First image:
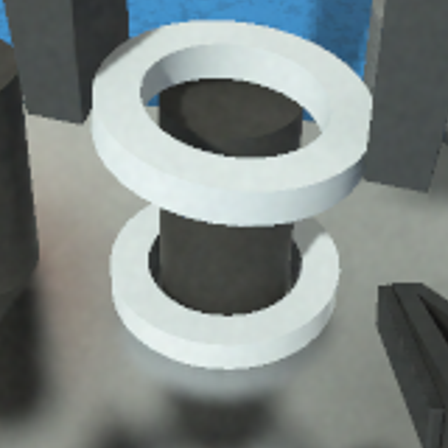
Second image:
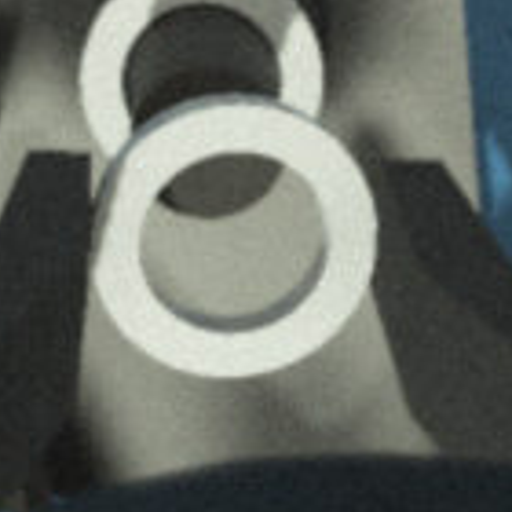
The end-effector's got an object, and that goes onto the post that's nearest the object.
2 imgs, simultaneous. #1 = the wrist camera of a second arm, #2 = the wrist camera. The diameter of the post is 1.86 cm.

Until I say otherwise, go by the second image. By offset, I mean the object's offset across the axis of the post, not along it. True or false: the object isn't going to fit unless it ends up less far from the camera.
True

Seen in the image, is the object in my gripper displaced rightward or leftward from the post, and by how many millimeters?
Rightward, 1 mm

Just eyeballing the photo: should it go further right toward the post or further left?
It should go further left.

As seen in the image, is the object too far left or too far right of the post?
Too far right

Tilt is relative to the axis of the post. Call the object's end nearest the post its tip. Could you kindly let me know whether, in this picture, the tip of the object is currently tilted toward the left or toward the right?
The tip is tilted toward the left.
